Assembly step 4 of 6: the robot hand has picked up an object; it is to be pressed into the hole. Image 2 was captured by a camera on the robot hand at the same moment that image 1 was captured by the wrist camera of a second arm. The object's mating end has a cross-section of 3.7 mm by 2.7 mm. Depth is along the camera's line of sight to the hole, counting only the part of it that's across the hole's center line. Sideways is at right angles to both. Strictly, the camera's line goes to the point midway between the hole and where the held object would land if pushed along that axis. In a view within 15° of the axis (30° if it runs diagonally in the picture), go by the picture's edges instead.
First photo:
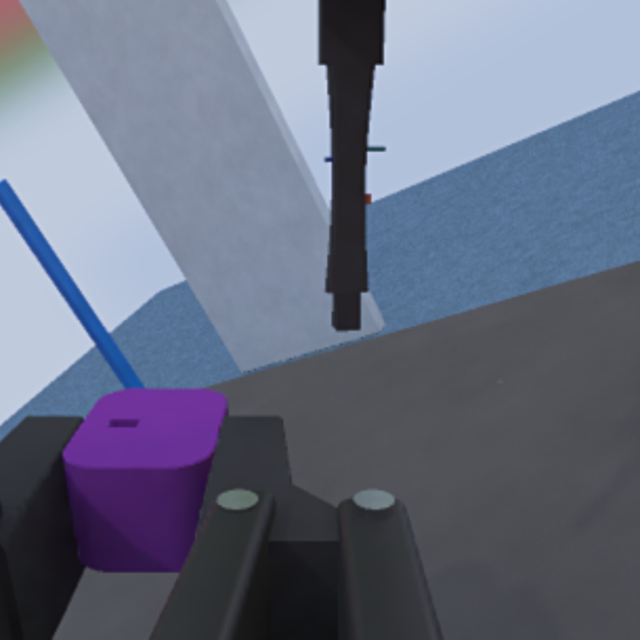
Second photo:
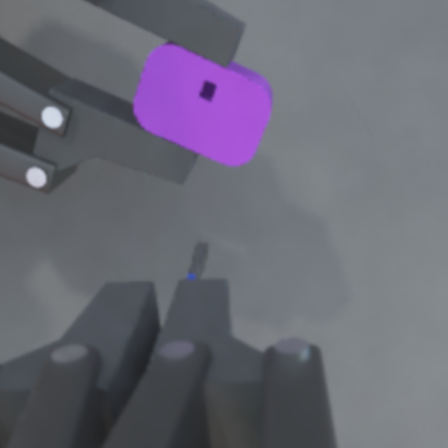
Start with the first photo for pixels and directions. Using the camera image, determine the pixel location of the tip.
(346, 328)
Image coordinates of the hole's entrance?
(123, 423)
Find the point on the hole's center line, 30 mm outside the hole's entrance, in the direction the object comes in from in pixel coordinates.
(97, 203)
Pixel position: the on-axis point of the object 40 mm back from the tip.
(351, 21)
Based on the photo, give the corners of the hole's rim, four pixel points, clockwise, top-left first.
(111, 419), (139, 419), (135, 427), (106, 427)
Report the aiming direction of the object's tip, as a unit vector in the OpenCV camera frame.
[0.00, 0.89, 0.46]
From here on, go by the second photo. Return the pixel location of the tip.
(202, 249)
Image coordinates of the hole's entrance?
(207, 91)
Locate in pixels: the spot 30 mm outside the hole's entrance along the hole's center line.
(191, 114)
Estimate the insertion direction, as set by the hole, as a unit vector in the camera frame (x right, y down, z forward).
[-0.02, -0.49, 0.87]
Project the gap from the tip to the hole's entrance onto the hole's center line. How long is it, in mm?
10.5 mm
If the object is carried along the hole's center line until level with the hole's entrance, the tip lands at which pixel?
(207, 234)
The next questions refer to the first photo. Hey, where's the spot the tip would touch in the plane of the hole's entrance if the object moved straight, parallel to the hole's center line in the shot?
(344, 394)
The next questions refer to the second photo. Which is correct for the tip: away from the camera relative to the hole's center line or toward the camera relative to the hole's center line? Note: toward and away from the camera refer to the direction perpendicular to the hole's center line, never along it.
away
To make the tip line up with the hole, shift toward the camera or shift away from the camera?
toward
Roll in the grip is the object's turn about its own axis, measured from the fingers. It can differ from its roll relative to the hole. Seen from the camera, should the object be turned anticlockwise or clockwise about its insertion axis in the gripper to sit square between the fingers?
Anticlockwise
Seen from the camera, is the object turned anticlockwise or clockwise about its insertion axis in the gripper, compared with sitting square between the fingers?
Clockwise
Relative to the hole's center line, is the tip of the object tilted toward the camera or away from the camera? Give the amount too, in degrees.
0 degrees
